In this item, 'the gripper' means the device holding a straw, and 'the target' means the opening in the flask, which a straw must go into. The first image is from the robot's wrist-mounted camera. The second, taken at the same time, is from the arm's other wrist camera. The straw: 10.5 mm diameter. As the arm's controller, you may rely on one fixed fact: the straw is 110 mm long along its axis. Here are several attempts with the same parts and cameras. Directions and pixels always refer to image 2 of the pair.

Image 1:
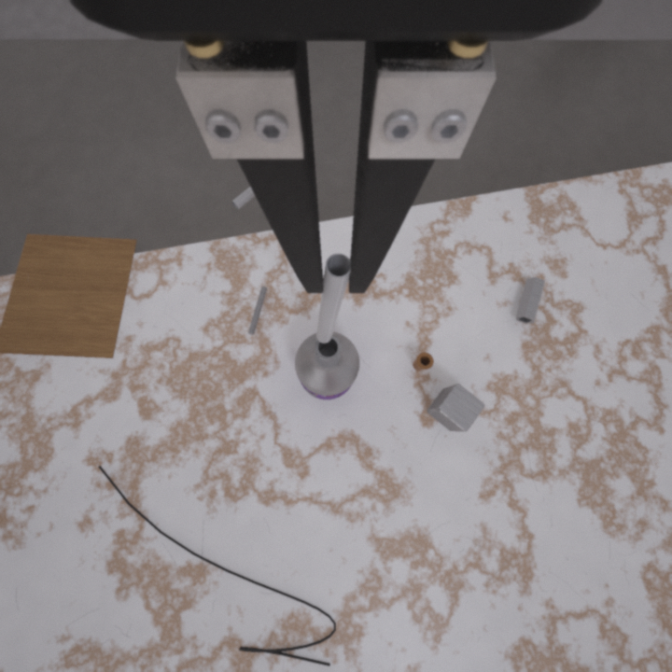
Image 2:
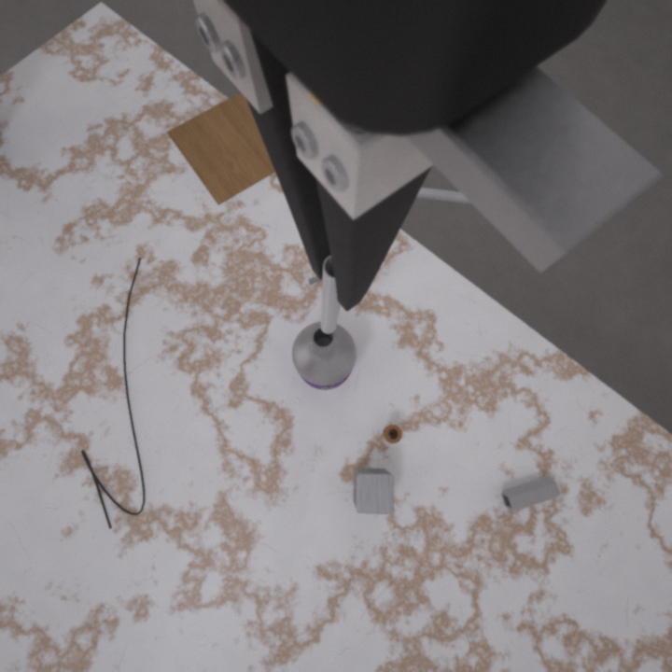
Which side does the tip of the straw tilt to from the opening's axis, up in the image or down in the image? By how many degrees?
2.5° up
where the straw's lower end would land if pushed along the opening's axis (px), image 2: (328, 328)

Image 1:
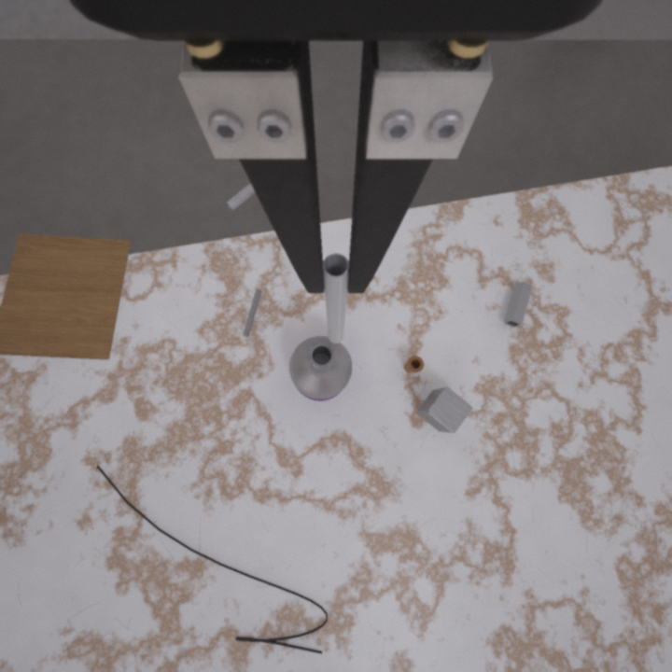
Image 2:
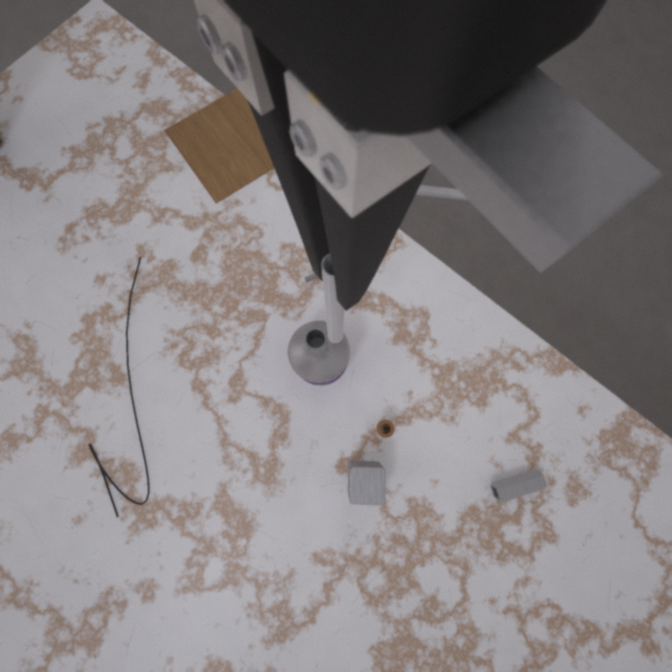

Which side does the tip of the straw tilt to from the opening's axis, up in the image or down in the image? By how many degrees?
3.5° down
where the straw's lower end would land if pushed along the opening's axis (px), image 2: (335, 339)

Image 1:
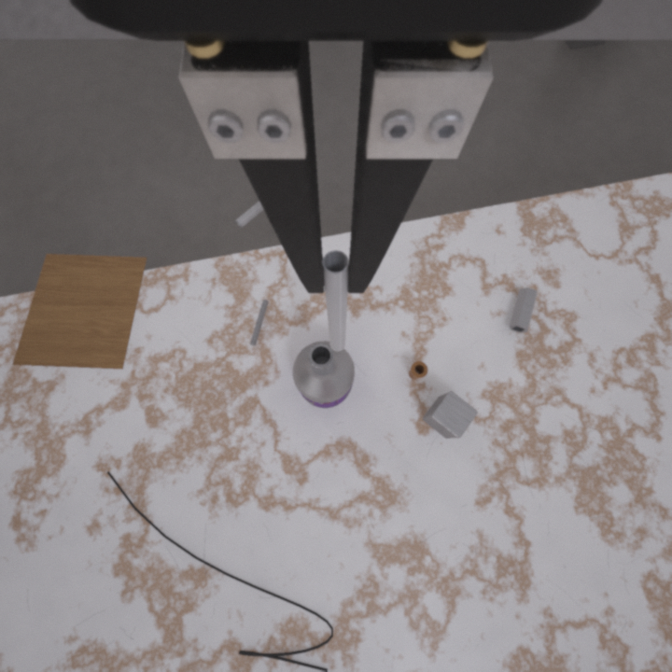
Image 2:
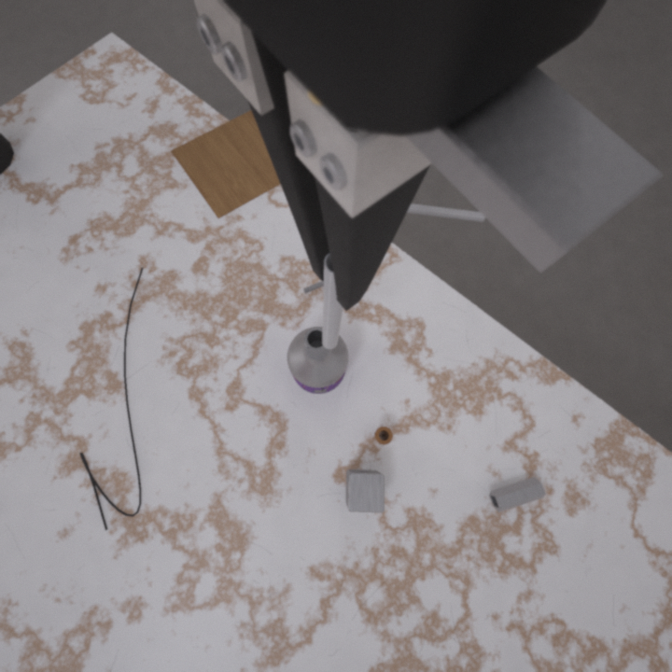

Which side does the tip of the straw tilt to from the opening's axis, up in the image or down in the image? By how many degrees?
1.4° down
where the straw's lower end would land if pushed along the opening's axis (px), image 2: (329, 349)

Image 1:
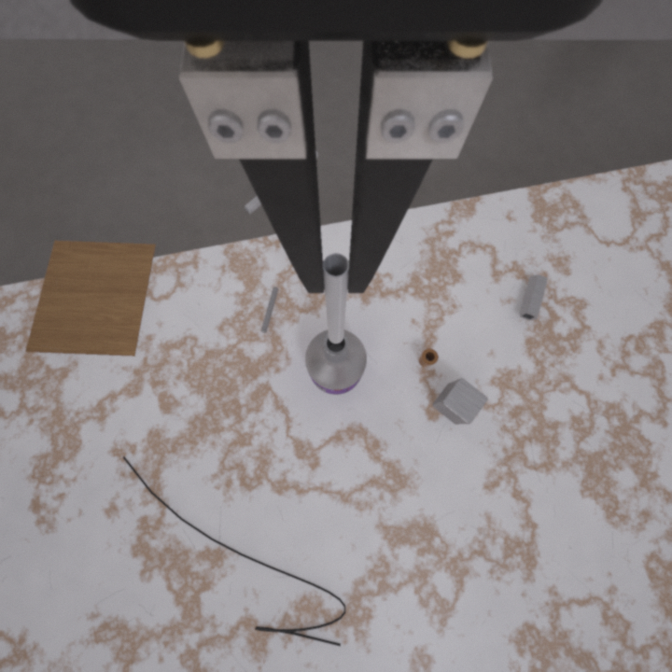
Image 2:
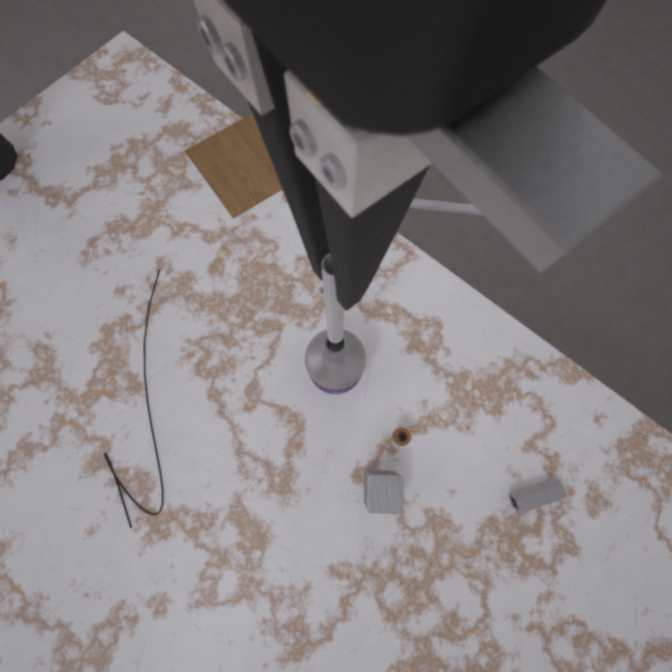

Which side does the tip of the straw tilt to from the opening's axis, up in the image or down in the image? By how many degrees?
0.0°
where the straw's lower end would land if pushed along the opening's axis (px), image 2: (335, 342)

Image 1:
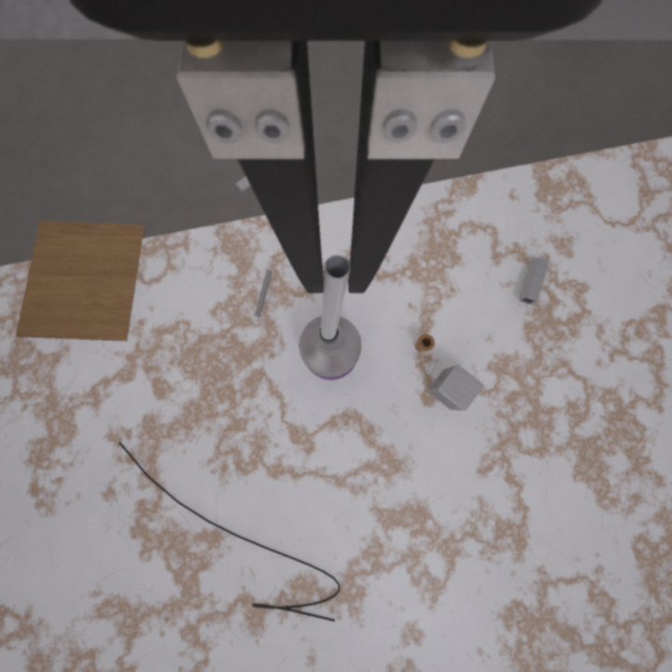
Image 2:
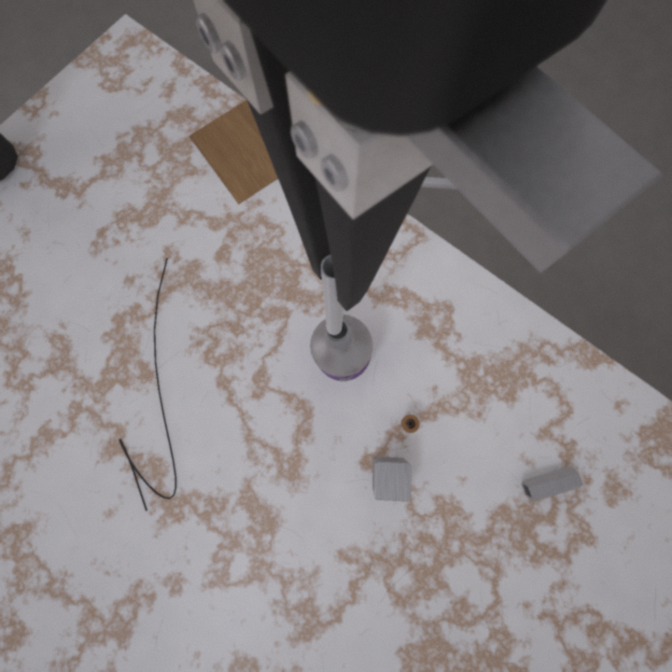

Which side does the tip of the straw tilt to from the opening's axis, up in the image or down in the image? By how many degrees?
1.1° up
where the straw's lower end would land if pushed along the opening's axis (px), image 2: (335, 331)

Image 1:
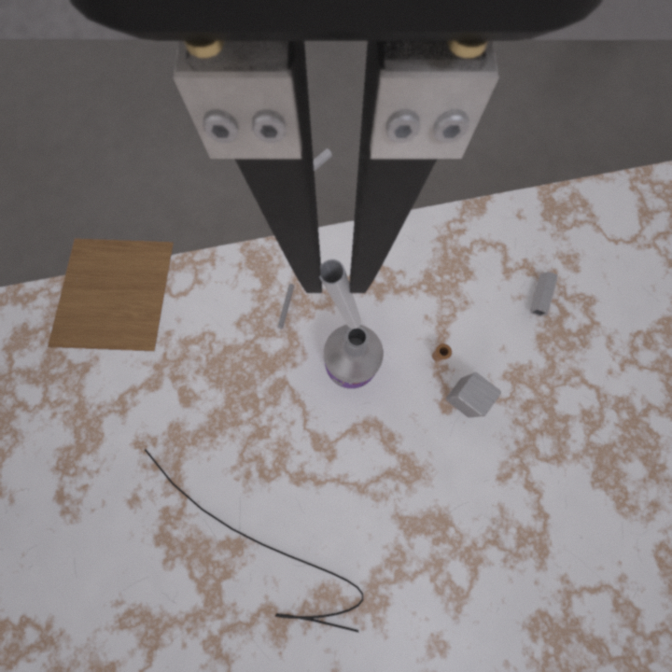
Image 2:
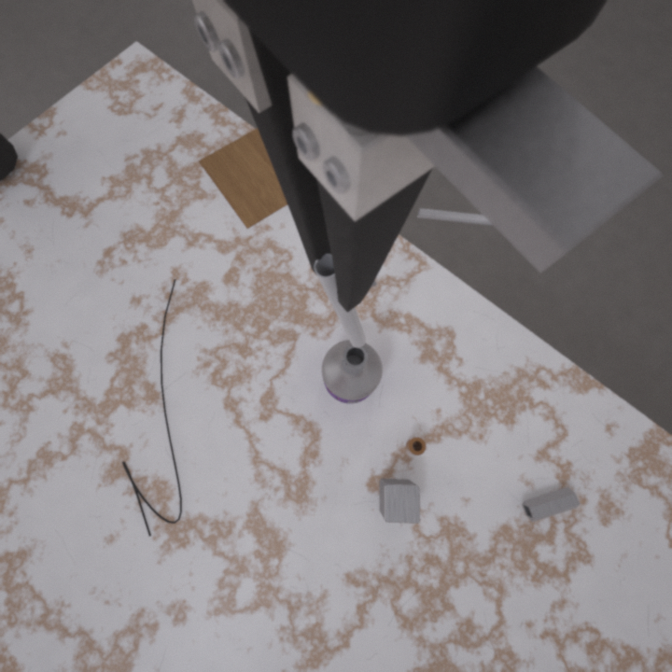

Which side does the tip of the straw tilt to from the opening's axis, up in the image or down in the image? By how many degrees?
1.6° down
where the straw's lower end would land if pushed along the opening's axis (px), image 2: (355, 349)
